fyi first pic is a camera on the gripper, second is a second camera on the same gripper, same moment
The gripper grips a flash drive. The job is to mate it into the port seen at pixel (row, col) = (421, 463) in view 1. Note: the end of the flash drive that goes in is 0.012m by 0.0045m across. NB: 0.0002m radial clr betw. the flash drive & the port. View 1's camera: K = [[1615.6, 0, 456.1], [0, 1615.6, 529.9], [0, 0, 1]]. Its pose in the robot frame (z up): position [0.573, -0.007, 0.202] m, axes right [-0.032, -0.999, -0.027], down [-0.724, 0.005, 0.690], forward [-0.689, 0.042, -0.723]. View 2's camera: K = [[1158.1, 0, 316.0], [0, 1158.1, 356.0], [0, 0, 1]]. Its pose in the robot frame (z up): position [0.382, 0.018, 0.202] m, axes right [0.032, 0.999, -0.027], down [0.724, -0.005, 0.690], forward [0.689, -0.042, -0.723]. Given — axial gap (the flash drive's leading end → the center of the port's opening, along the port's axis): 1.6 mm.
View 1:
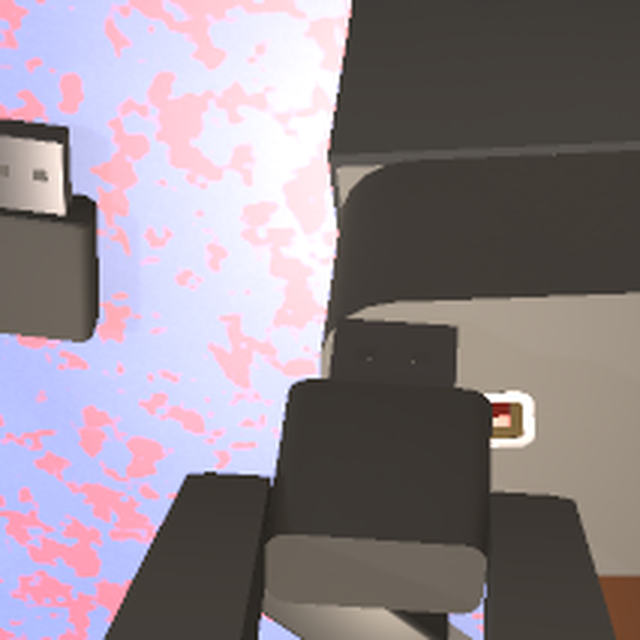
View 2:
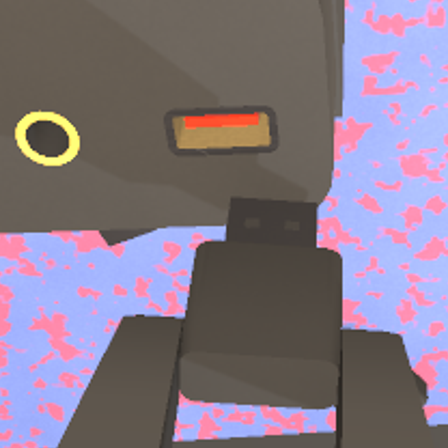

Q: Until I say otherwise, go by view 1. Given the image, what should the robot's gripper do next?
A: Roll the flash drive 8° counterclockwise, as seen from its back end. Move the flash drive 7.3 mm right and 11.4 mm to the far side. Then push it straight in.
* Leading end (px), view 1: [396, 338]
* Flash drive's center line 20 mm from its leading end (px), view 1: [384, 473]
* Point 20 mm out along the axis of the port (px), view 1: [458, 555]
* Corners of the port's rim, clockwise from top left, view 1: [401, 404], [522, 400], [524, 437], [406, 441]
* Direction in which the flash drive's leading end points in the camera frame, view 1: [0.03, -0.69, 0.72]
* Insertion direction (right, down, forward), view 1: [0.03, -0.69, 0.72]
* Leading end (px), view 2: [273, 212]
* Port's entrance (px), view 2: [221, 131]
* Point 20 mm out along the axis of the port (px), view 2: [207, 223]
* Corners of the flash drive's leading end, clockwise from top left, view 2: [230, 195], [318, 201], [316, 228], [229, 222]
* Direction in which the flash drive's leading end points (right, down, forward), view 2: [0.03, -0.69, 0.72]
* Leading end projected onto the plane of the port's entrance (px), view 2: [274, 205]
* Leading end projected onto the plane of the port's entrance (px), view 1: [397, 328]
